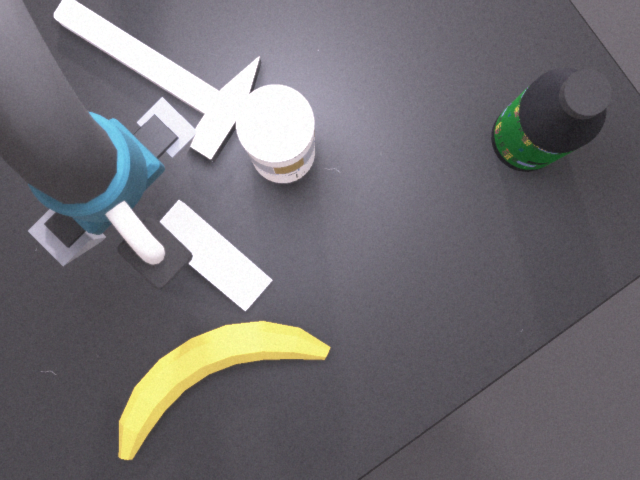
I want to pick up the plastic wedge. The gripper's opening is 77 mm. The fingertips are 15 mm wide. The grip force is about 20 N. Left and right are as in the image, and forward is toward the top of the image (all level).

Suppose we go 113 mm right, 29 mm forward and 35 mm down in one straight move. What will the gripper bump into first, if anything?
The can
